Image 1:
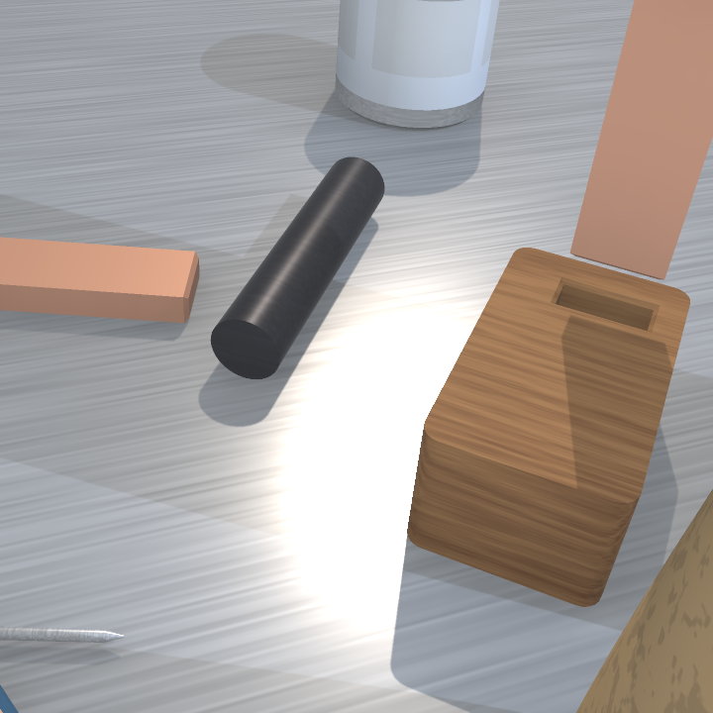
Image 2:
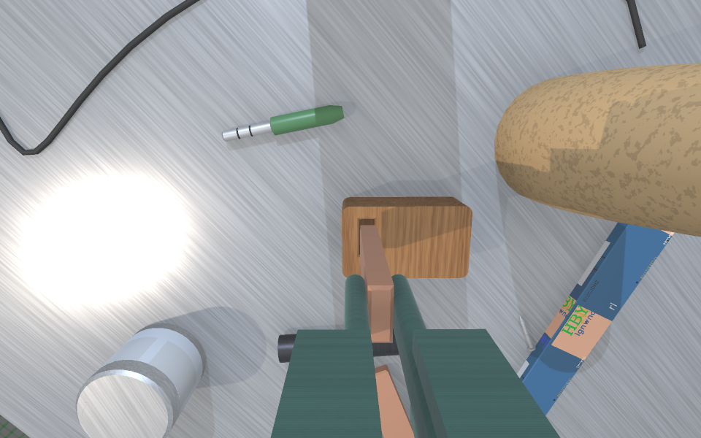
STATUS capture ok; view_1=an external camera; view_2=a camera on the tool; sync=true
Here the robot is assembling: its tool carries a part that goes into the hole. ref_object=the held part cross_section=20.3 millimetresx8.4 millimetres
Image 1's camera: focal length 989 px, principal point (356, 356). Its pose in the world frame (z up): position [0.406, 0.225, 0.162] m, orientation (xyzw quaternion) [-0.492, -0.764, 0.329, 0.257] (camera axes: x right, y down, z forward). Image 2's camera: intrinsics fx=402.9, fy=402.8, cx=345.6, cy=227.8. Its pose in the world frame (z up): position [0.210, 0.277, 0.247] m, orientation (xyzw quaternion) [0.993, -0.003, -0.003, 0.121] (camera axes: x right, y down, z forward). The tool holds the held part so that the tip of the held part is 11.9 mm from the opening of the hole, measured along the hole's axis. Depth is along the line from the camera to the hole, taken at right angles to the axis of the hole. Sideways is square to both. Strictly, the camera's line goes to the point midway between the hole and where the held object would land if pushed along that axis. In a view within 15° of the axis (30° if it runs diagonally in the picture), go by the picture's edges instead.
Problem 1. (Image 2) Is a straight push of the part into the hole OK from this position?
Yes. It's lined up and straight, so slide it straight in.
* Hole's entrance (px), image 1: (605, 304)
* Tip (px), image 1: (619, 260)
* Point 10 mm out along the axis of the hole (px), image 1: (616, 267)
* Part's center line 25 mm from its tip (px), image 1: (649, 157)
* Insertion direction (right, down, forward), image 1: [-0.07, 0.76, 0.65]
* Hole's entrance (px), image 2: (367, 237)
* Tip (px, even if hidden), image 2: (368, 243)
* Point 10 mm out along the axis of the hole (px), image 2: (367, 242)
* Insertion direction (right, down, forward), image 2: [0.00, -0.24, 0.97]
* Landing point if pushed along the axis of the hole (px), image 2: (366, 237)
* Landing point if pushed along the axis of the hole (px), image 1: (606, 304)
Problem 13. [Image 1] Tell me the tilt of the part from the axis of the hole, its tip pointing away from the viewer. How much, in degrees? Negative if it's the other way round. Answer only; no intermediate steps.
0
